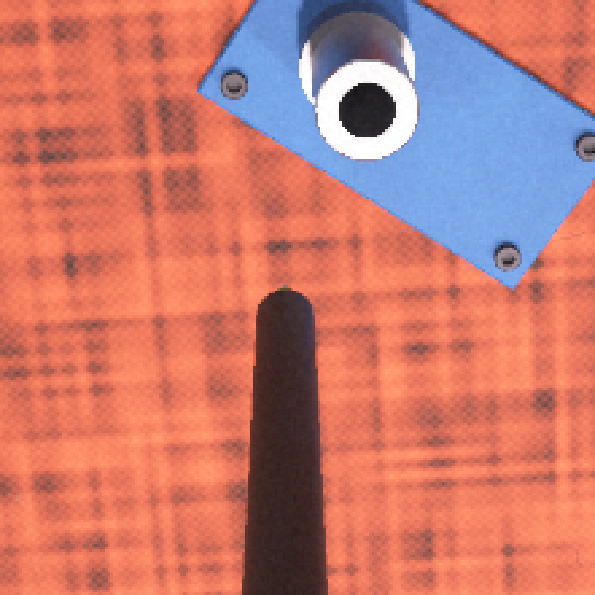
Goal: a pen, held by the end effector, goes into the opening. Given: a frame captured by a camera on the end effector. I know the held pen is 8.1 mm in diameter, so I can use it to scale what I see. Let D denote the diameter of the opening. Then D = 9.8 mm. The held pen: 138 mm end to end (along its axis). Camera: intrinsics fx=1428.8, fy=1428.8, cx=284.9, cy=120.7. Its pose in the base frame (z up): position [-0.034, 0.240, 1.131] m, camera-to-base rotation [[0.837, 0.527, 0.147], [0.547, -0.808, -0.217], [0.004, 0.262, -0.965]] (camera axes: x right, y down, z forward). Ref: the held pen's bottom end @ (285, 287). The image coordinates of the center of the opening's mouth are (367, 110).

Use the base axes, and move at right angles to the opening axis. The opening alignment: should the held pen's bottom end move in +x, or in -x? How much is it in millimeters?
2.1 mm +x
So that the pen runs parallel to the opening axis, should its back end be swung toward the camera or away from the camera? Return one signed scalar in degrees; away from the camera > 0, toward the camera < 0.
0.5
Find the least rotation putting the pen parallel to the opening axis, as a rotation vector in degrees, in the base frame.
[0, 0, 0]
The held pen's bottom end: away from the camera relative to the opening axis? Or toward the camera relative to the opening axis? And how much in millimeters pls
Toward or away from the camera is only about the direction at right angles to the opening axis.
15.7 mm away
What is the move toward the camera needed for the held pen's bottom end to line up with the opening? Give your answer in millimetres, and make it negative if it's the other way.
15.7
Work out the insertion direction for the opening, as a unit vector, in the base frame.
[0.00, 0.00, -1.00]
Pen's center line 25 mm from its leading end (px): (285, 357)
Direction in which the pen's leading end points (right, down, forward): [0.00, -0.25, 0.97]
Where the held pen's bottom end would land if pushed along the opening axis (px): (284, 209)
